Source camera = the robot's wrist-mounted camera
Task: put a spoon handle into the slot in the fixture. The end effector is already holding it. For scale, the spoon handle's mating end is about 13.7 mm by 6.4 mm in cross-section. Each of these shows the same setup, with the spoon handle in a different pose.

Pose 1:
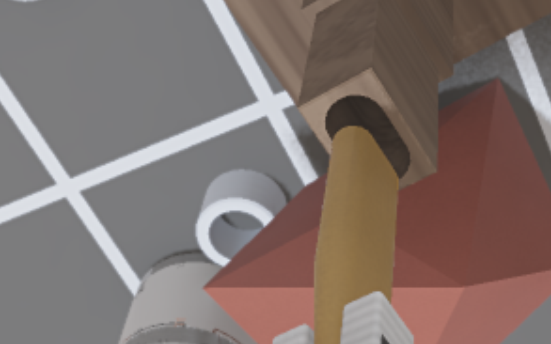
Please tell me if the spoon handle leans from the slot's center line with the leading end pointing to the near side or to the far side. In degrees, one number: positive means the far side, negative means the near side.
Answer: 0.0
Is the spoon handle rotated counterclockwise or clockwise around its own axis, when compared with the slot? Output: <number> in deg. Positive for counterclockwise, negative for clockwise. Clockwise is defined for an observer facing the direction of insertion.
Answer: 0.0
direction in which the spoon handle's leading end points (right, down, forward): [0.10, -0.64, 0.76]

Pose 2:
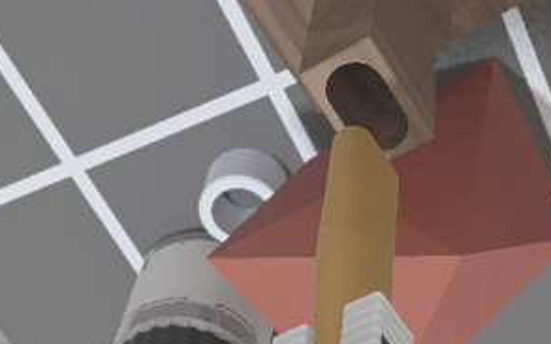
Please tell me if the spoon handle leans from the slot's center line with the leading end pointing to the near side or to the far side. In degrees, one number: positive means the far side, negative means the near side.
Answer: 0.0
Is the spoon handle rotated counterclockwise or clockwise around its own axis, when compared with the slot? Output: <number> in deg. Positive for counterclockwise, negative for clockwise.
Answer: 0.0
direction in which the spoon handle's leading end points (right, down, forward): [0.10, -0.64, 0.76]

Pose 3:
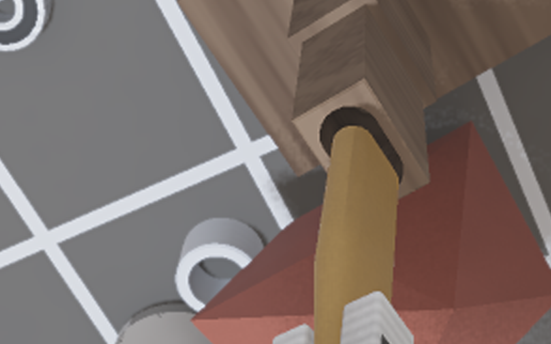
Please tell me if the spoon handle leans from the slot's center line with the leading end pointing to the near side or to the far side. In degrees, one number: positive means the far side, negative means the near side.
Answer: -4.9
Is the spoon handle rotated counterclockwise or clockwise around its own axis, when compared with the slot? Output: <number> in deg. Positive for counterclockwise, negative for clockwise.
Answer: 0.0
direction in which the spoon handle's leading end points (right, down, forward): [0.10, -0.64, 0.76]

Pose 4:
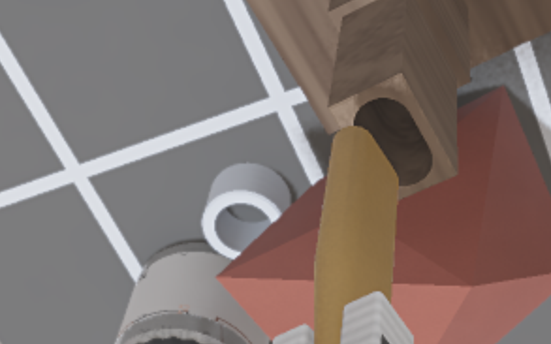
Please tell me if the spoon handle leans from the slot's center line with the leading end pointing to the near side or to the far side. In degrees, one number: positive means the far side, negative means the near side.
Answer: 0.0
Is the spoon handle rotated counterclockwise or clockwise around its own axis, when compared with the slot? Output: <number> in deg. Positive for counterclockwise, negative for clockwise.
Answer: 2.9
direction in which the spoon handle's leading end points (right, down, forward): [0.10, -0.64, 0.76]
